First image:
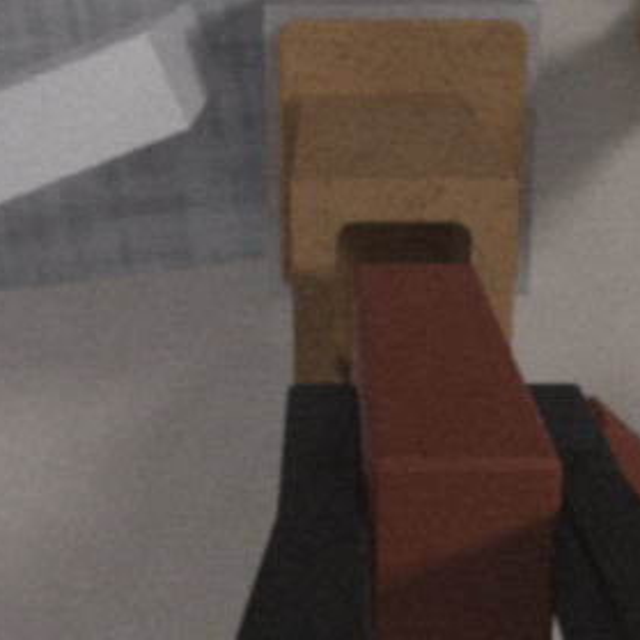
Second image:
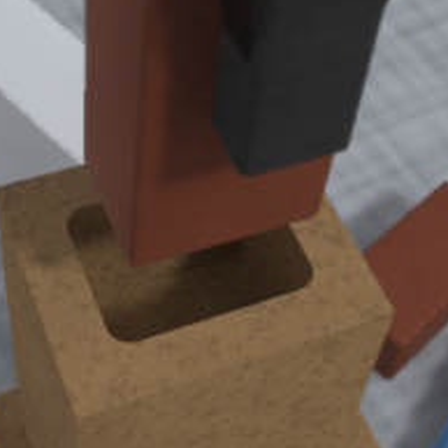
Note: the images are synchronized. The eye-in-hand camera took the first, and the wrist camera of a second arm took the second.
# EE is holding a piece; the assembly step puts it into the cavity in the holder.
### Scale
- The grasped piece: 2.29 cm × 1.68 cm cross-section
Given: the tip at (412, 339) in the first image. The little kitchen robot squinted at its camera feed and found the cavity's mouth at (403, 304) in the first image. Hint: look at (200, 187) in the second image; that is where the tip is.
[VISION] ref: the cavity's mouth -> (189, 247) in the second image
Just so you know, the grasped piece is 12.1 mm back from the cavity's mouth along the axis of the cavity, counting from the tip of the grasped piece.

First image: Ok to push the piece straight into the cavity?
Yes. It's lined up and straight, so push it straight in.
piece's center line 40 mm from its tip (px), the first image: (453, 531)
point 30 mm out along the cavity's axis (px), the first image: (423, 413)
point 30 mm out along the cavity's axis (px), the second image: (207, 78)
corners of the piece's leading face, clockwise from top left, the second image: (89, 160), (258, 118), (312, 214), (134, 266)
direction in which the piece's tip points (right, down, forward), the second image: [-0.09, 0.65, 0.75]
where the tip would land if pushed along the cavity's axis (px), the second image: (193, 248)
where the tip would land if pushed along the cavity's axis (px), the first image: (405, 302)
